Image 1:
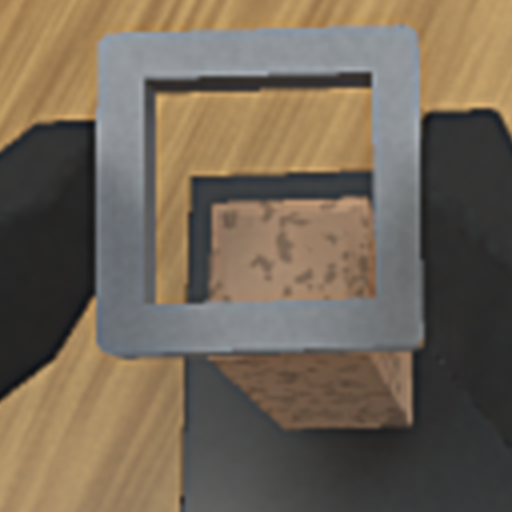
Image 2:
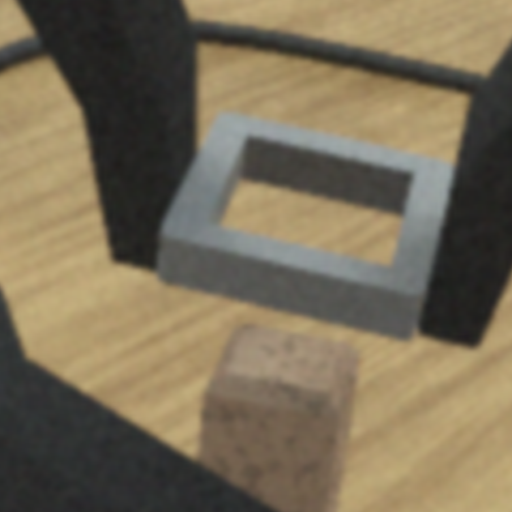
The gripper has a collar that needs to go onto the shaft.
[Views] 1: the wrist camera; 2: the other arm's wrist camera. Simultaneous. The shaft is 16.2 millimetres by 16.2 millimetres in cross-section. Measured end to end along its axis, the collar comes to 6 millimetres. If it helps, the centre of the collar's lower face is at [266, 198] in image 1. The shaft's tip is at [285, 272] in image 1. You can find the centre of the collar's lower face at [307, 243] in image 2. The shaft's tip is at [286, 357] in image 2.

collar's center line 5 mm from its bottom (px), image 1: [260, 189]
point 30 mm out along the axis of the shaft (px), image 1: [228, 188]
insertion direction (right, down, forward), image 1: [0.08, 0.29, 0.95]
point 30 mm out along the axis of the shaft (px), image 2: [312, 122]
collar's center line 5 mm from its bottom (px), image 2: [313, 207]
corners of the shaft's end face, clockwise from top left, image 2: [247, 323], [345, 342], [328, 392], [225, 372]
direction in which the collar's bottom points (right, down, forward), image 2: [-0.04, 0.79, 0.62]
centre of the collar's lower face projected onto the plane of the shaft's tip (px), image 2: [295, 341]
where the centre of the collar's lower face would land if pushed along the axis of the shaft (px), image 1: [289, 234]
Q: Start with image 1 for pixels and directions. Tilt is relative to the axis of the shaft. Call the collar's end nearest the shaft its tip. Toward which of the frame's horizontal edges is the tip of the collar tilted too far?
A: Toward the top edge
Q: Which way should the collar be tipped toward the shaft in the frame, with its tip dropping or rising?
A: dropping
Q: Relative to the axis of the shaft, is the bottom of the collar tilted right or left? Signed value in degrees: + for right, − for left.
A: -4
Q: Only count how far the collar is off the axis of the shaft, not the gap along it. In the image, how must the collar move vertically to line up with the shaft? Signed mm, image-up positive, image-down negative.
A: -3.9 mm
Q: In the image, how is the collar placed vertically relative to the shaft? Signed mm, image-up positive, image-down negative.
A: +3.9 mm
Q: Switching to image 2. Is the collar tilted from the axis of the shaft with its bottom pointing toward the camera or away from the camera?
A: away
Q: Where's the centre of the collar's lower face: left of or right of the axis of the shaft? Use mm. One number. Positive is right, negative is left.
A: +0.8
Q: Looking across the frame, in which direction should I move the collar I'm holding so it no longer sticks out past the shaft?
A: To the left.
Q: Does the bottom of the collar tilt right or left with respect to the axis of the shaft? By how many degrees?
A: left, 3°
